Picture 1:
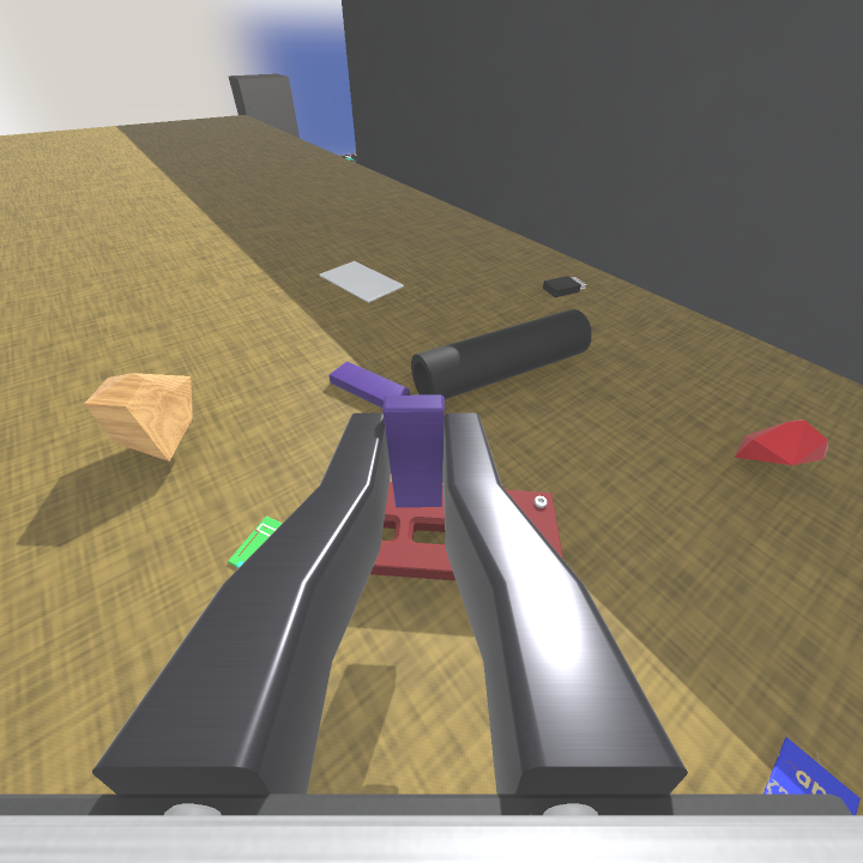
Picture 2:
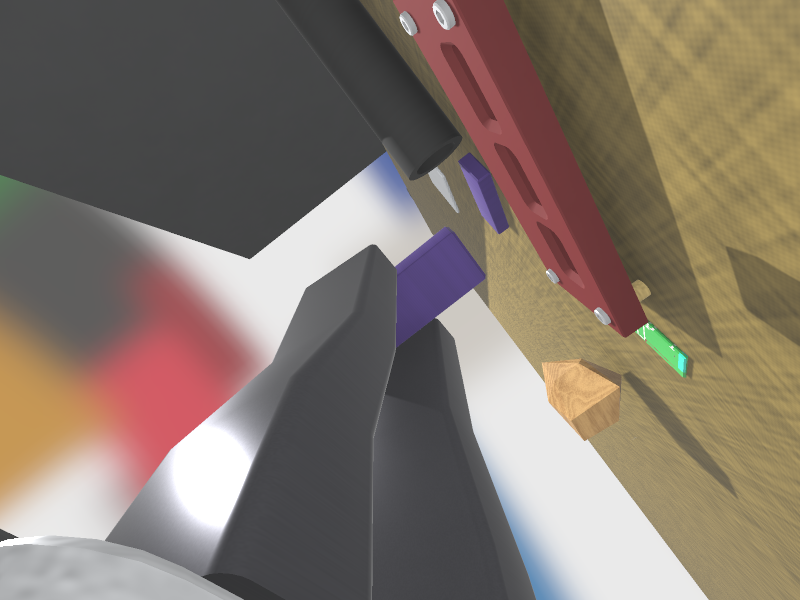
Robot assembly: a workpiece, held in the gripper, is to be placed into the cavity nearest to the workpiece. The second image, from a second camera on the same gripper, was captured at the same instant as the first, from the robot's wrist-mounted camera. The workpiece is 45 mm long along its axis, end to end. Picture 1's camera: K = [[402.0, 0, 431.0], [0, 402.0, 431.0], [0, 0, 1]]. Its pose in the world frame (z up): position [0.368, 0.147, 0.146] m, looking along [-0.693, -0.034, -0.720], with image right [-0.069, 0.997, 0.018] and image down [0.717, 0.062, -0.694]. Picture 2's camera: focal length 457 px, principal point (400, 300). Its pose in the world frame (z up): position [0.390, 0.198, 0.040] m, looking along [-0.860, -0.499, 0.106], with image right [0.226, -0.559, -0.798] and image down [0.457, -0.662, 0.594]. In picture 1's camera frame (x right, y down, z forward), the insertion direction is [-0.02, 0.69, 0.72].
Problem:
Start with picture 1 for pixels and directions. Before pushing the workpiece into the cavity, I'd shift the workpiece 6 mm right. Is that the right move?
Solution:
No. Roll the workpiece 4 degrees clockwise, as seen from its tail end. Then make that move, and push it straight in.
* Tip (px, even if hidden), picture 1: (418, 500)
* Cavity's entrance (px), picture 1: (436, 531)
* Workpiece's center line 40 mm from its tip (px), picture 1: (414, 415)
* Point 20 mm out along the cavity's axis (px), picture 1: (438, 501)
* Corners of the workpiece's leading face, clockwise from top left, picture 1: (398, 494), (440, 494), (440, 506), (397, 506)
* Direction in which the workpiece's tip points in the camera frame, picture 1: [0.01, 0.69, 0.72]
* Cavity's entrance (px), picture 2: (520, 182)
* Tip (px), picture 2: (467, 251)
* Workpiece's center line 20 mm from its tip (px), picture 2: (404, 300)
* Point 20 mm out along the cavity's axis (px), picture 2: (452, 233)
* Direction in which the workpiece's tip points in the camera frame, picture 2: [0.78, -0.61, -0.11]
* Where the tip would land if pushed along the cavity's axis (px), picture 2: (532, 203)
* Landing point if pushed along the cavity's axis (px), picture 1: (419, 530)
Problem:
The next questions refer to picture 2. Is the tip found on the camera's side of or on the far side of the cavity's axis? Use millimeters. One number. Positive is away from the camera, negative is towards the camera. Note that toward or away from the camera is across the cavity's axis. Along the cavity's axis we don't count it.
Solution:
+3
